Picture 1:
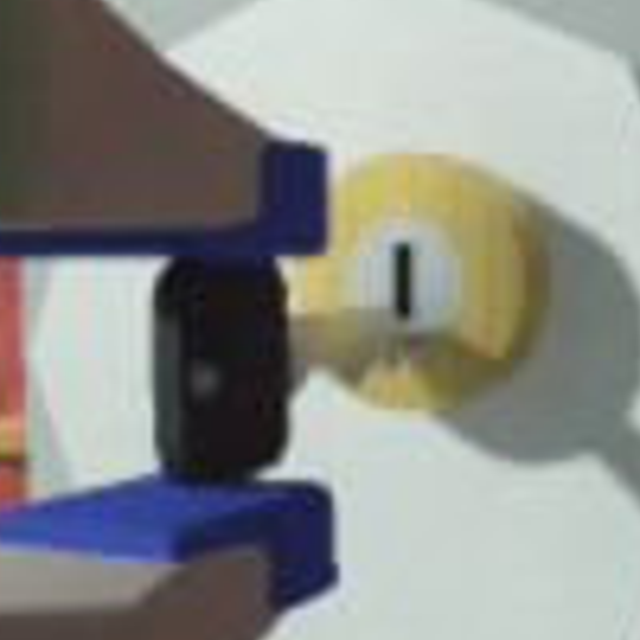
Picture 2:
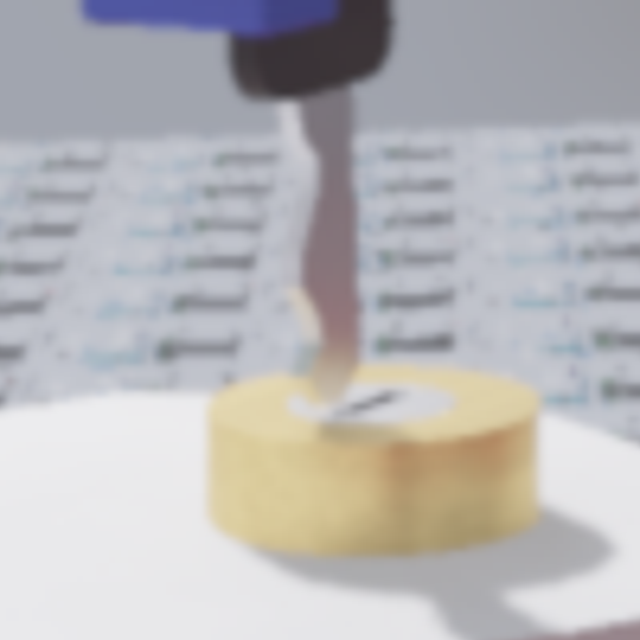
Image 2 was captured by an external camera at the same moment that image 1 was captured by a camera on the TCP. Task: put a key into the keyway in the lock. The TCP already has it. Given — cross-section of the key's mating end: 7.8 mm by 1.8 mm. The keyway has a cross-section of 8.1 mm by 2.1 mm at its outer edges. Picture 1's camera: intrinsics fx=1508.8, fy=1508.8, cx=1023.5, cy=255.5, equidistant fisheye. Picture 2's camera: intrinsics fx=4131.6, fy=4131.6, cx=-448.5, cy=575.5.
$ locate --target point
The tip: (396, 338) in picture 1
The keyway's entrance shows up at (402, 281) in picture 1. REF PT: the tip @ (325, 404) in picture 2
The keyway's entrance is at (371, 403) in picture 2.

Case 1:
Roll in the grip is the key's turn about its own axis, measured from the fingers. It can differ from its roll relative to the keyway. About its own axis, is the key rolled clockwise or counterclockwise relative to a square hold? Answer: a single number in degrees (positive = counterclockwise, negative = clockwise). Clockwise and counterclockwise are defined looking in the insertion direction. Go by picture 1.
0
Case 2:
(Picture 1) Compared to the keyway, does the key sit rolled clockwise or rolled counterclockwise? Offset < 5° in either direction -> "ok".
ok
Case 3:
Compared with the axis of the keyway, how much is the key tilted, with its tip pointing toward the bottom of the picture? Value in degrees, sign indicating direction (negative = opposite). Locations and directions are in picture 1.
-1
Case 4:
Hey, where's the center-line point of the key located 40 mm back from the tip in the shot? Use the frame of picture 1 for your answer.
(193, 373)
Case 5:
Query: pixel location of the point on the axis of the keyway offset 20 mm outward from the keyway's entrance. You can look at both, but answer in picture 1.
(316, 285)
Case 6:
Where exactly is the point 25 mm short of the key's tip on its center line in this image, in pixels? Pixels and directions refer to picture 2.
(314, 101)
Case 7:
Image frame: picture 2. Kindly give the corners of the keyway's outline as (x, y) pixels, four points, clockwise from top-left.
(331, 411), (389, 392), (410, 395), (352, 415)
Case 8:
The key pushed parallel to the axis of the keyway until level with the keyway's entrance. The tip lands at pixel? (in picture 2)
(325, 417)
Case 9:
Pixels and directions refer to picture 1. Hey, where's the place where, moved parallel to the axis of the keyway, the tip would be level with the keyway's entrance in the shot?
(400, 337)
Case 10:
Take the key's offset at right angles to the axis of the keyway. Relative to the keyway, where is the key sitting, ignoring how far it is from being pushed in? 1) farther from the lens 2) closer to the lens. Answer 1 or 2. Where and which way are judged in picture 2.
2
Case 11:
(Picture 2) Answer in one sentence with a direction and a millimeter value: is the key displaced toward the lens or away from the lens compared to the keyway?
It is displaced 4.6 mm toward the lens.
